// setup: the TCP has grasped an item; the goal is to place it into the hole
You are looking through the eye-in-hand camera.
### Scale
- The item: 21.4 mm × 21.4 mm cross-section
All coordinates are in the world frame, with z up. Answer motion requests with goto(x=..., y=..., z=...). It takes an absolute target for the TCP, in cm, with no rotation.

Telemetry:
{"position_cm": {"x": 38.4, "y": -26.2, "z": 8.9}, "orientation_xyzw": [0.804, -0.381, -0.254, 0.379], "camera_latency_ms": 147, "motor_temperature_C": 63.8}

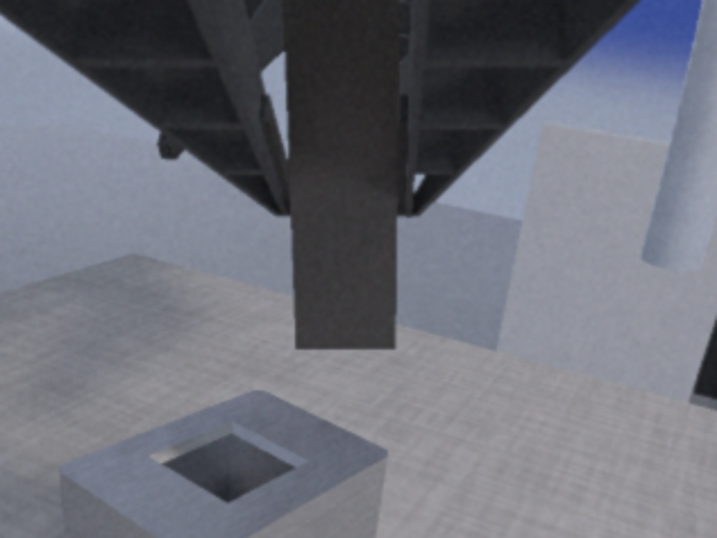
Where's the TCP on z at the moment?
8.9
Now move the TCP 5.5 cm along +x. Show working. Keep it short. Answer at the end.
Now at {"x": 38.4, "y": -26.2, "z": 8.9}
Move by {"x": 5.5, "y": 0.0, "z": 0.0}
x: 38.4 + 5.5 = 43.9
y: -26.2 + 0.0 = -26.2
z: 8.9 + 0.0 = 8.9
Answer: goto(x=43.9, y=-26.2, z=8.9)
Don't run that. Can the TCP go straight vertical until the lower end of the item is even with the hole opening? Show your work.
Now at {"x": 38.4, "y": -26.2, "z": 8.9}
Move by {"x": 0.0, "y": 0.0, "z": -3.4}
x: 38.4 + 0.0 = 38.4
y: -26.2 + 0.0 = -26.2
z: 8.9 - 3.4 = 5.5
Answer: goto(x=38.4, y=-26.2, z=5.5)
